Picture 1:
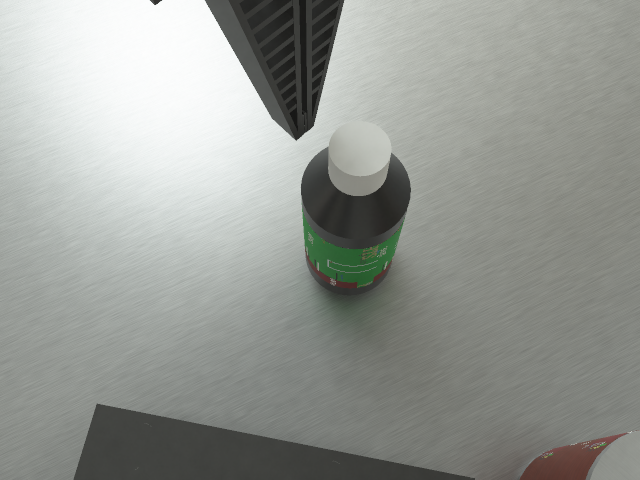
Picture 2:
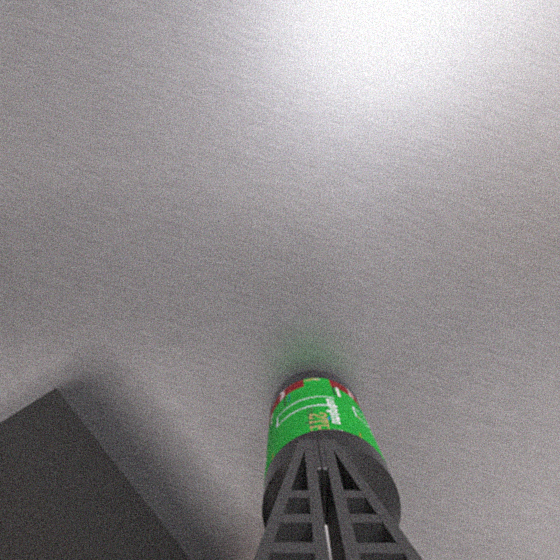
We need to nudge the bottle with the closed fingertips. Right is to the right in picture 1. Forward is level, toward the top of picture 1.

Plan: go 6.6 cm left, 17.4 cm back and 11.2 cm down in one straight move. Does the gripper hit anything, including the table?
Yes
